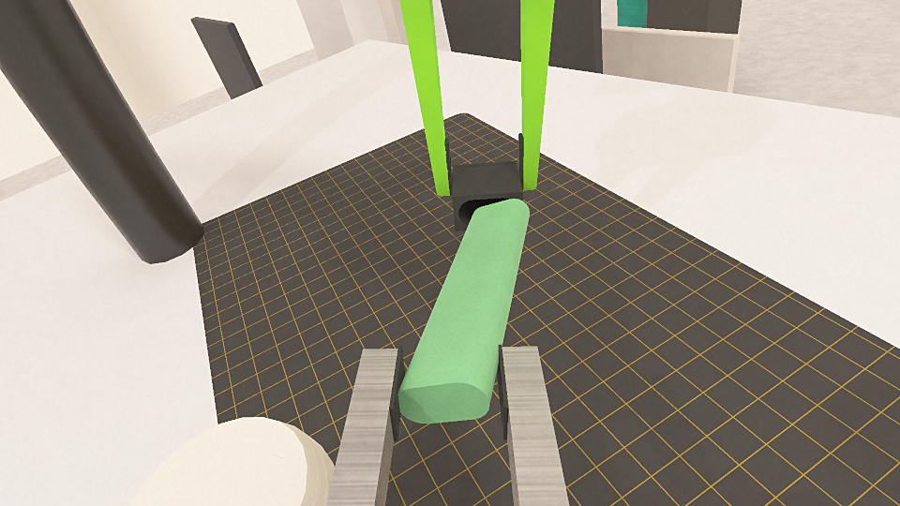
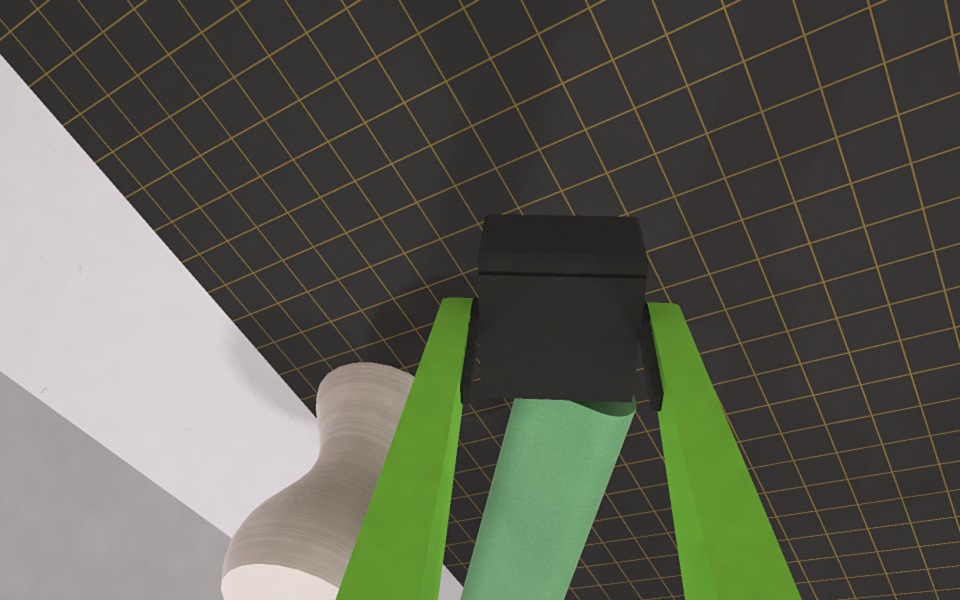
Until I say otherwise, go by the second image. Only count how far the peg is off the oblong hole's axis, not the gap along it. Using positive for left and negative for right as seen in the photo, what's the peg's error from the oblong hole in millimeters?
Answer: -5.9 mm

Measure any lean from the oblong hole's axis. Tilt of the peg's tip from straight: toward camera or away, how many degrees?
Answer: Away, 4.4°

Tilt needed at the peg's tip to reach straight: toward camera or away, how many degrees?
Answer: Toward, 4.4°

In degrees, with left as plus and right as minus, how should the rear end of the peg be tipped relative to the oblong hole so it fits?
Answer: -11.5°

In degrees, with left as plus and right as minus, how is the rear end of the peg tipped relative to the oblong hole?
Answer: +11.5°

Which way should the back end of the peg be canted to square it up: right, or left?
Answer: It should be canted right.
